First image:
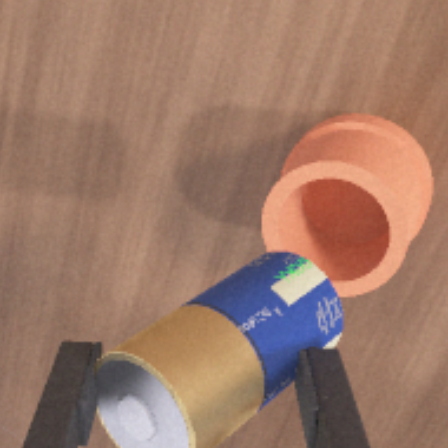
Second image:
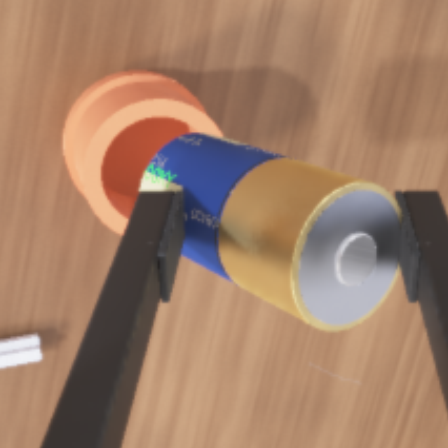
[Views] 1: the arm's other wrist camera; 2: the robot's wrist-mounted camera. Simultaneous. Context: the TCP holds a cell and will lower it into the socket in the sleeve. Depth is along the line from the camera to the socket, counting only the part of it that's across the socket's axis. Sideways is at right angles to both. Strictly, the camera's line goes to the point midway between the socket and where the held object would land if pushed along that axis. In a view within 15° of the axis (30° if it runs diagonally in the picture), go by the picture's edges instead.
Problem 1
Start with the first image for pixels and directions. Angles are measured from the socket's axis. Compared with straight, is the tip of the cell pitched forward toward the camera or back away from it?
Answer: The tip is pitched forward toward the camera.
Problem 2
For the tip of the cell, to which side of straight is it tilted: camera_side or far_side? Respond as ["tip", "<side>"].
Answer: ["tip", "camera_side"]
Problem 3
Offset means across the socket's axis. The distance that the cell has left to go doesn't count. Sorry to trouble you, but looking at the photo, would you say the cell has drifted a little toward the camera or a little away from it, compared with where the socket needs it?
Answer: away
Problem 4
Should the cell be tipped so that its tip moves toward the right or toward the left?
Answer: Its tip should move toward the left.
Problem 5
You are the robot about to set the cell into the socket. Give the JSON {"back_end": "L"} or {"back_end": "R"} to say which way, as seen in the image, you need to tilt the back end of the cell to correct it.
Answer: {"back_end": "R"}
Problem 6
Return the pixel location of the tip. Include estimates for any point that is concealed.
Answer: [293, 304]
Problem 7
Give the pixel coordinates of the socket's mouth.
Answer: [332, 231]
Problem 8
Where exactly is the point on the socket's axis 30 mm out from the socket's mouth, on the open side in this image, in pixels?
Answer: [303, 287]
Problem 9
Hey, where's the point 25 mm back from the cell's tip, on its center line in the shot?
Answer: [223, 354]
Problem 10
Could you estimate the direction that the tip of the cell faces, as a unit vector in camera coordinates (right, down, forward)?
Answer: [0.64, -0.39, 0.66]
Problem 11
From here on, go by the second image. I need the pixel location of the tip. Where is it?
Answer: [192, 191]
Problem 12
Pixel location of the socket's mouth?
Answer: [158, 172]
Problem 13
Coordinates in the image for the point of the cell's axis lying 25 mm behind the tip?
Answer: [263, 220]
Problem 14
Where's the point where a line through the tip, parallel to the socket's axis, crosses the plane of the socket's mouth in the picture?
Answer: [164, 155]
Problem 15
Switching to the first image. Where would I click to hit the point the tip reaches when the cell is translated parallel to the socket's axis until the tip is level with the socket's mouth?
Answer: [324, 245]
